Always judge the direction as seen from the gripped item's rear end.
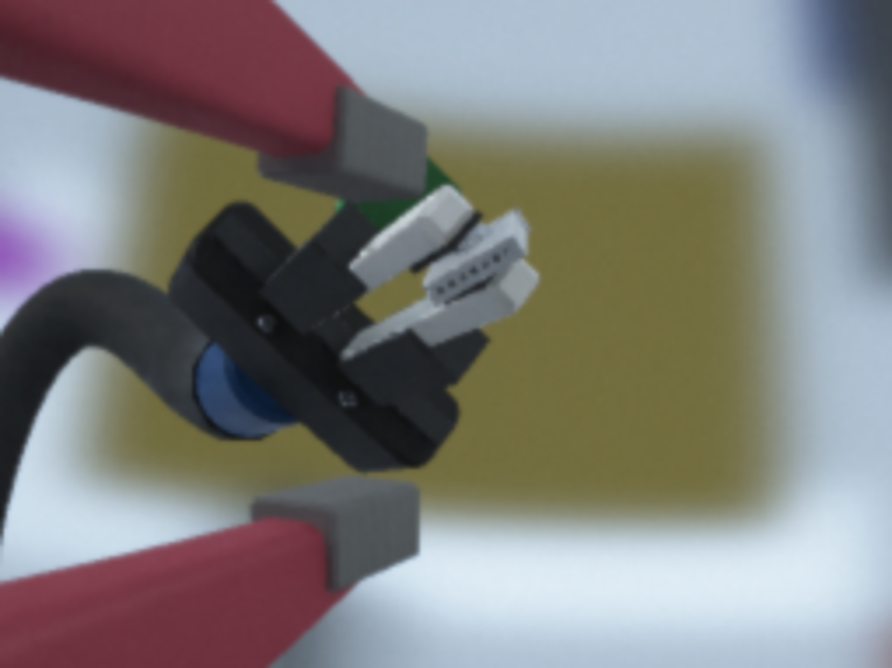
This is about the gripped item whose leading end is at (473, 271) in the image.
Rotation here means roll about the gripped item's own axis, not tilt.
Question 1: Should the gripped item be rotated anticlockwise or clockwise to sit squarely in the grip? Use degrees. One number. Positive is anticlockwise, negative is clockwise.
-13
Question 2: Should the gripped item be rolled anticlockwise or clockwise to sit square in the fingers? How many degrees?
clockwise, 13 degrees
